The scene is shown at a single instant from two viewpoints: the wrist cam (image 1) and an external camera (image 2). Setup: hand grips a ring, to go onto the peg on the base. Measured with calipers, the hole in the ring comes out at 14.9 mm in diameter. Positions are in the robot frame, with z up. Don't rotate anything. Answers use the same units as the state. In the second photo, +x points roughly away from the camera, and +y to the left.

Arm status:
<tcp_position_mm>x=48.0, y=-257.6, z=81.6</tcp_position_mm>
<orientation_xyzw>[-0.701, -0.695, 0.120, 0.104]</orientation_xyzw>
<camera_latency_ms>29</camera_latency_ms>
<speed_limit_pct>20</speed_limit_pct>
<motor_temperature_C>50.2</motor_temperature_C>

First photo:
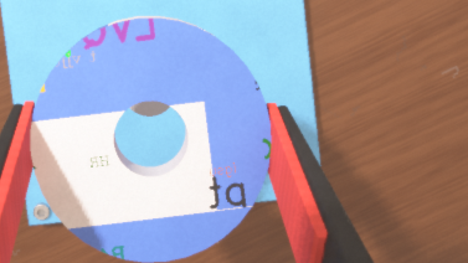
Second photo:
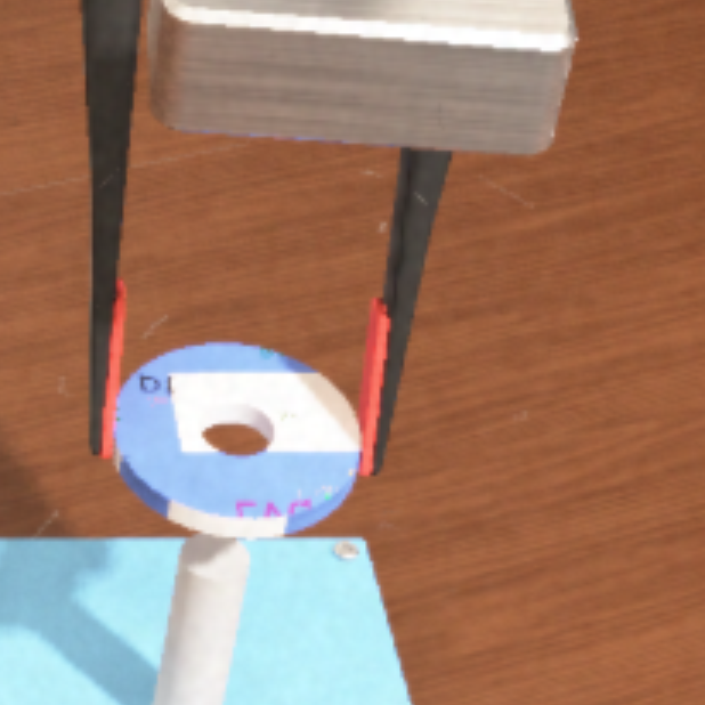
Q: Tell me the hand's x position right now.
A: 48.0 mm

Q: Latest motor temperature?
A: 50.2 C

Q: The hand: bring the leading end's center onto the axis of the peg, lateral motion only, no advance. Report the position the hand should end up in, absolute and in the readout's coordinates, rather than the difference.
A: x=47.9, y=-257.6, z=81.6
